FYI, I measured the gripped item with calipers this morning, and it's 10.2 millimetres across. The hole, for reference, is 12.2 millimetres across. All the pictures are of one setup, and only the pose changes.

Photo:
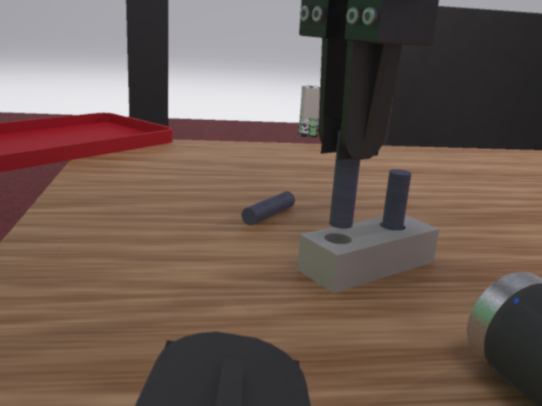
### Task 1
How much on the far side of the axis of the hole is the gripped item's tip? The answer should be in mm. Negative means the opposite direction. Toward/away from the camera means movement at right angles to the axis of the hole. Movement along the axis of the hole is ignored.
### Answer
-4
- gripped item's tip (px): (340, 224)

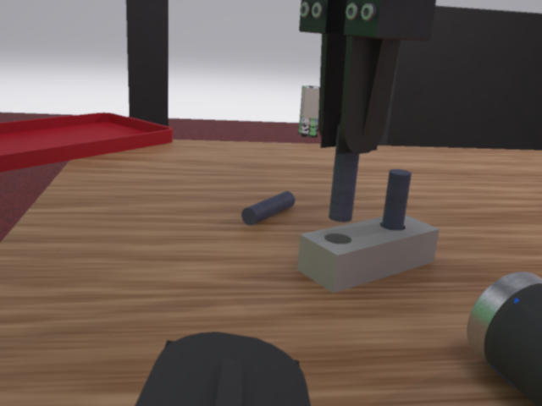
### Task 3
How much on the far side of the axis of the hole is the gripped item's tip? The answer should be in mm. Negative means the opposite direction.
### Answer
0
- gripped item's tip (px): (340, 218)

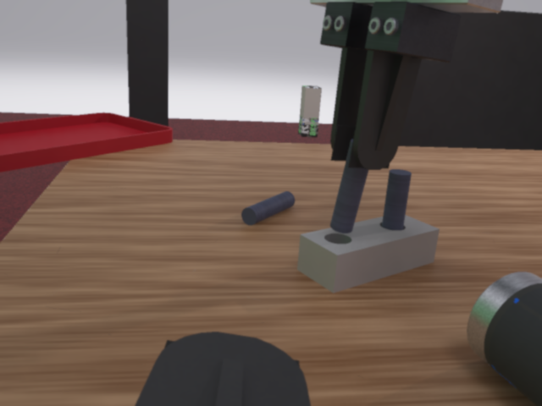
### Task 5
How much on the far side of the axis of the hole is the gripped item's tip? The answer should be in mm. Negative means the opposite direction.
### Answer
+2
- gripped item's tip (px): (341, 227)

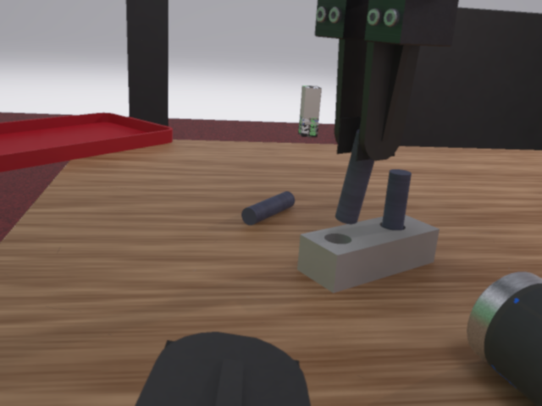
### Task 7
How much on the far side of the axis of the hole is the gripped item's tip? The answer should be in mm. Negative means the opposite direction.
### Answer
+3
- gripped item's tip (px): (346, 218)
